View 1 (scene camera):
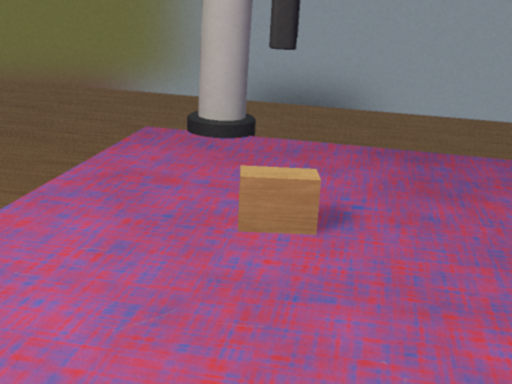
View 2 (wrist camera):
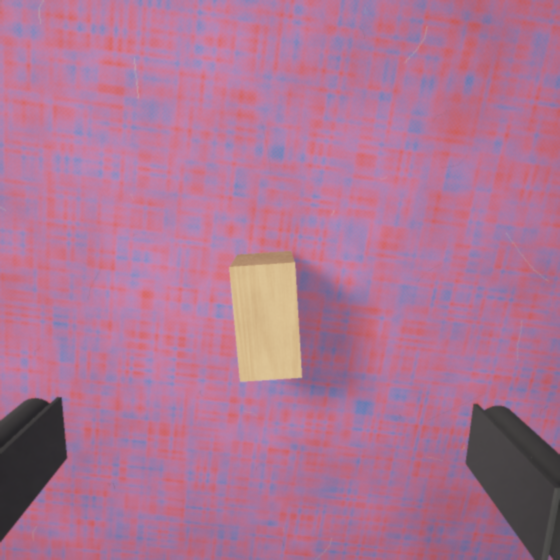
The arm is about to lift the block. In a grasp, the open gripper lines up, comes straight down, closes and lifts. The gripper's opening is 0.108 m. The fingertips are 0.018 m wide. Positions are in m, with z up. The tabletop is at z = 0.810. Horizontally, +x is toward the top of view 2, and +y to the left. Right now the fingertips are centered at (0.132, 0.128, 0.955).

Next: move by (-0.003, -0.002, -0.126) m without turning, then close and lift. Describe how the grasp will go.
It's held firmly, and lifts cleanly.
